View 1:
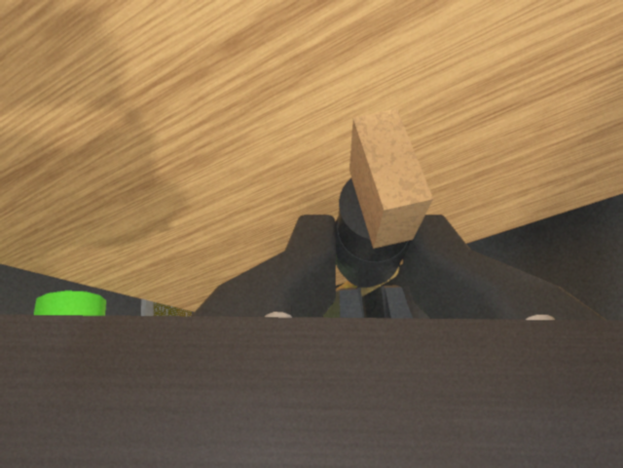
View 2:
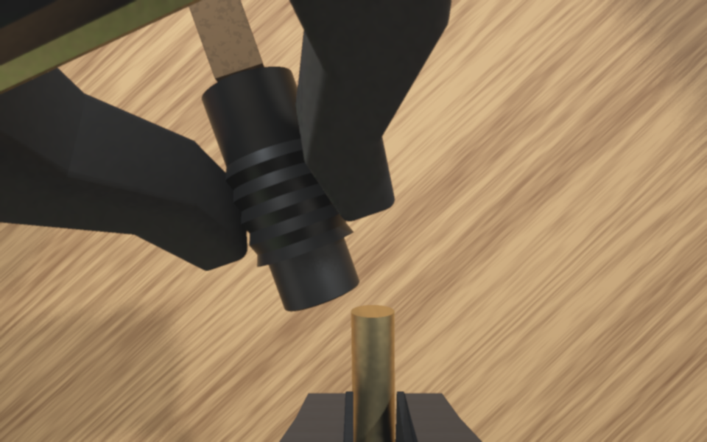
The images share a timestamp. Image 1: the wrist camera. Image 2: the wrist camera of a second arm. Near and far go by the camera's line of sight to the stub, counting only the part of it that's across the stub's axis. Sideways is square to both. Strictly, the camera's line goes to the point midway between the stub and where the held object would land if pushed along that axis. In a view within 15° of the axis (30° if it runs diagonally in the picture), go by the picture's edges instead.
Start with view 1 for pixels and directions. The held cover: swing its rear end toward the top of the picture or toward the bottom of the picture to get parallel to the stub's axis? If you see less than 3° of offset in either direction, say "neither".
down
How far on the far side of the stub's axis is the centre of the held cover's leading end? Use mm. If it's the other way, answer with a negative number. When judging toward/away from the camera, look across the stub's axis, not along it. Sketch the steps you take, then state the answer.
View 1: leading end at [364, 264], stub at [387, 266]
View 2: leading end at [322, 295], stub at [372, 310]
Let g be the gap along the axis, d the offset away from view 1's camera, and s the offset downward in view 1
s ≈ -4.6 mm
In view 1 it looks -5.3 mm out along the axis: 0.54 g + 0.84 d + 0.03 s = -5.3
In view 2 it looks 2.7 mm out along the axis: 0.96 g + 0.15 d - 0.24 s = 2.7
Solving: g = 2.9 mm, d = -8.0 mm
Answer: -8.0
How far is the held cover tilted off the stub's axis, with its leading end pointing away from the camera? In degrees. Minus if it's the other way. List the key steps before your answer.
Leading end at [364, 264]
50 mm back along its center line: [385, 179]
If it were straight, that would be at [468, 183]
The difference has a component of 51.9 px nearer to the camera
At about 3.98 px/mm, that's 51.9 / 3.98 = 13.0 mm
Its rear end leans asin(13.0 / 50) = 15° that way, so its leading end points further from the camera
Answer: 15
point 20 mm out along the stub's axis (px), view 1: [419, 244]
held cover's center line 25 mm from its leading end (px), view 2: [277, 168]
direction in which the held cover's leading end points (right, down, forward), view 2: [0.33, 0.94, 0.04]
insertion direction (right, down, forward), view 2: [0.01, 1.00, 0.08]
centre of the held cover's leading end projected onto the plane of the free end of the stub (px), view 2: [323, 311]
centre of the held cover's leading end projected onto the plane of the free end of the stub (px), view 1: [360, 267]
